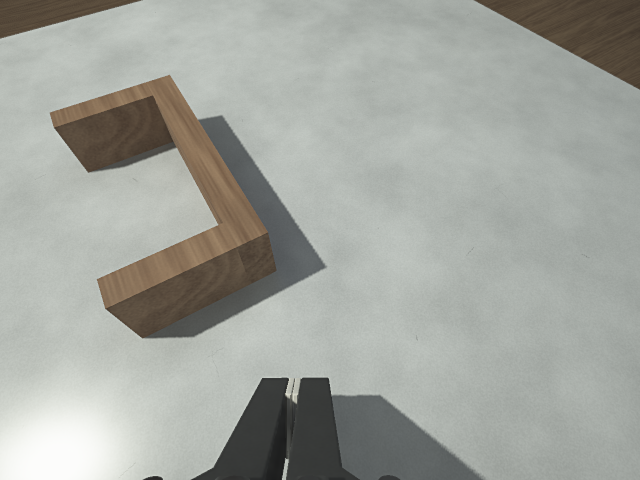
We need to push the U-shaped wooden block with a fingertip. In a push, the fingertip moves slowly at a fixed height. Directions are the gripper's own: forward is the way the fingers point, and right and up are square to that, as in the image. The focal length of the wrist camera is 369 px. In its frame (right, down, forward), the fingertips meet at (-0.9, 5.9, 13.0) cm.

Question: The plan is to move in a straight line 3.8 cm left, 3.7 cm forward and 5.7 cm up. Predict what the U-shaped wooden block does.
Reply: It slides along with almost no turn.

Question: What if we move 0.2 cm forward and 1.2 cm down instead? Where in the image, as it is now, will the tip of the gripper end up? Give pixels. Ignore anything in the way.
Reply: (296, 438)
